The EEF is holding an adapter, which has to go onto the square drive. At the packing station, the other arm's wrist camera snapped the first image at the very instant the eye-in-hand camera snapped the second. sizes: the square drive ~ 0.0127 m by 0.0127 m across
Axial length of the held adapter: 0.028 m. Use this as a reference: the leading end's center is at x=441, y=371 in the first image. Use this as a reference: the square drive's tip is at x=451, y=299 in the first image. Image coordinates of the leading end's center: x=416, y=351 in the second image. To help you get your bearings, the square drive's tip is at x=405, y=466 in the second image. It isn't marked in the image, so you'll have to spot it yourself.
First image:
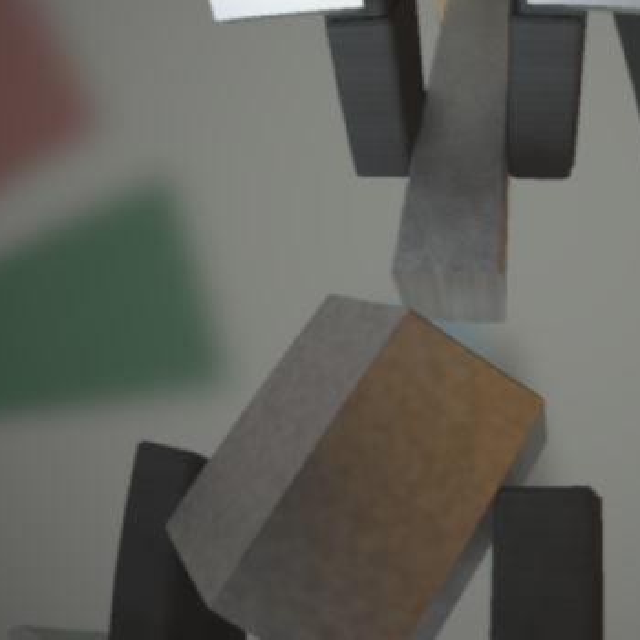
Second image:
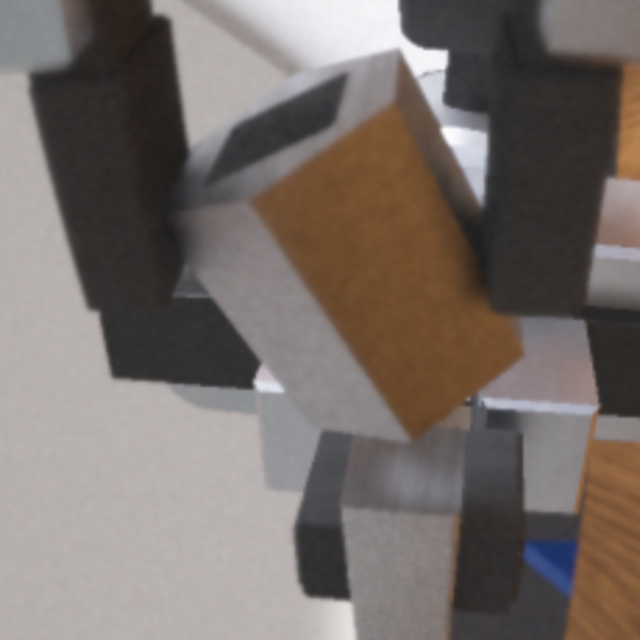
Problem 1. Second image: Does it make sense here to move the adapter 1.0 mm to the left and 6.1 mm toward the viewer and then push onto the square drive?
Not yet. Swing the adapter's rear end 26° to the right and 2° toward the viewer, pivoting on its leading end. Turn it 5° clockwise, as seen from its rear end. Then make that move, and slide it straight on.
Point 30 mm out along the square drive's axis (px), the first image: x=432, y=558
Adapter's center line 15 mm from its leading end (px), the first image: x=361, y=498
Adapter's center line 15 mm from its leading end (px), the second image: x=348, y=241
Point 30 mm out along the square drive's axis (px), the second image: x=406, y=235
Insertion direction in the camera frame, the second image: [-0.02, 0.72, 0.69]
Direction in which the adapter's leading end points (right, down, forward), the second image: [0.42, 0.68, 0.60]
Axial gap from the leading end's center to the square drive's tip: 11.4 mm
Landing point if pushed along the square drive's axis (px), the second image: x=415, y=425
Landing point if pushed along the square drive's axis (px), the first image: x=450, y=273
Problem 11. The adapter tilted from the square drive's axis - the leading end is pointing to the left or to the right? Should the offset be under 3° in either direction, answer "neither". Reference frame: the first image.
Right
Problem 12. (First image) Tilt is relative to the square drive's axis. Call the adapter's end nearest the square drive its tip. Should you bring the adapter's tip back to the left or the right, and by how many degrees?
The left, 26°
